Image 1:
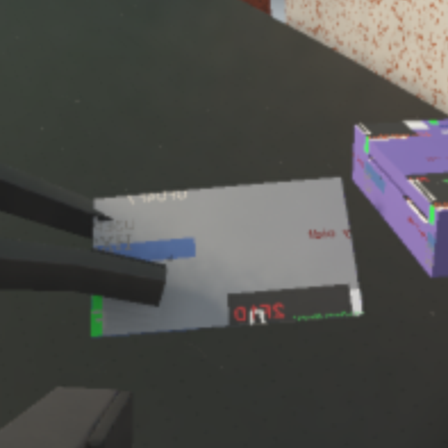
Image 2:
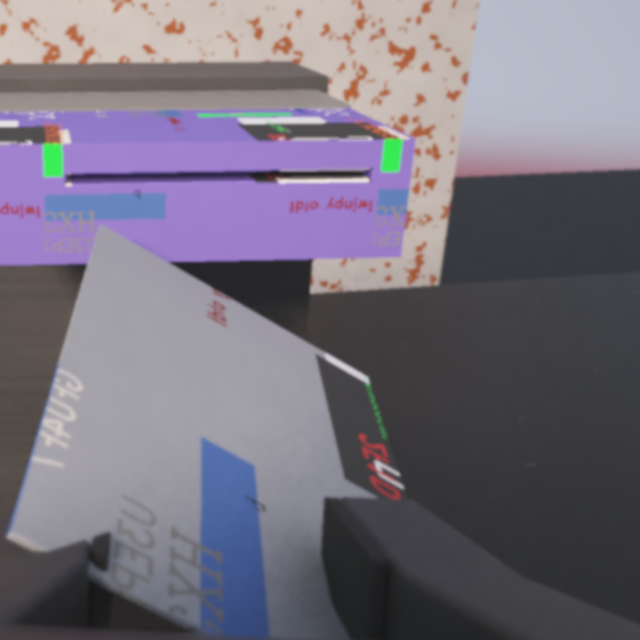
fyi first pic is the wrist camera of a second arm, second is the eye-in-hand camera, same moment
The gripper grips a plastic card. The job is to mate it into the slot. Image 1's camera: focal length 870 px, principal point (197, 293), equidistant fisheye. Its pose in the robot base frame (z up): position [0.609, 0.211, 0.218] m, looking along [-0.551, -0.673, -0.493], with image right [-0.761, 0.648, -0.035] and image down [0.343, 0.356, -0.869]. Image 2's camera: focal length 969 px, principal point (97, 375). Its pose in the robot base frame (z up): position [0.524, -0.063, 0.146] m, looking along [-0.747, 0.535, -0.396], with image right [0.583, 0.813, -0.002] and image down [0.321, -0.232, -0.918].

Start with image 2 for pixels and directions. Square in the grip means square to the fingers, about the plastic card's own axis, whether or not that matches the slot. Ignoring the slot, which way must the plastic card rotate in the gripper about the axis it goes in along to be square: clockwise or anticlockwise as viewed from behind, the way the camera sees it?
anticlockwise
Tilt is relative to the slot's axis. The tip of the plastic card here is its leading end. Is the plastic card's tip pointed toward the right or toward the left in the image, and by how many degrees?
Toward the right, 9°
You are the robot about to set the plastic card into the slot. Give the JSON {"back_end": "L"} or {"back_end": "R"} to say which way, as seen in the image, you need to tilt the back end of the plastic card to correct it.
{"back_end": "R"}
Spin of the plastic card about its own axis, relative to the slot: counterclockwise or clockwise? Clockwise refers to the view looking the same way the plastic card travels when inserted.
Clockwise
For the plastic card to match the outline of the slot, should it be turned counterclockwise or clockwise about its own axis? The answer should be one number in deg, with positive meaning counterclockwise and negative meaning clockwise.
30
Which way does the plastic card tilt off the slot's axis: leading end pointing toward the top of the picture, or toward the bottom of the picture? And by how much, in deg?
4 degrees up
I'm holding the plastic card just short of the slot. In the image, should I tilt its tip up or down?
Down
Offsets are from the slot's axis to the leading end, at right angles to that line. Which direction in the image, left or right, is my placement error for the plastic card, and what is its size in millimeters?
Right, 1 mm
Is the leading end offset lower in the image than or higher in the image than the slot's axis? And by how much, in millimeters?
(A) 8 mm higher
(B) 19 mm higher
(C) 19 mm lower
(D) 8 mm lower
C
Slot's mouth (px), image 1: (395, 185)
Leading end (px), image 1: (351, 242)
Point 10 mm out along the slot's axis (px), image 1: (366, 187)
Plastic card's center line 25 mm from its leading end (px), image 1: (276, 249)
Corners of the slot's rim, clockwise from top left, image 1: (369, 154), (426, 217), (425, 222), (369, 159)
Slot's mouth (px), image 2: (220, 177)
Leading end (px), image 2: (236, 304)
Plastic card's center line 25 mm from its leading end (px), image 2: (241, 369)
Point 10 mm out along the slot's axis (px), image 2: (231, 189)
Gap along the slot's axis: 14 mm
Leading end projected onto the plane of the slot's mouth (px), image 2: (220, 278)
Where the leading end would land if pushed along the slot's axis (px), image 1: (392, 239)
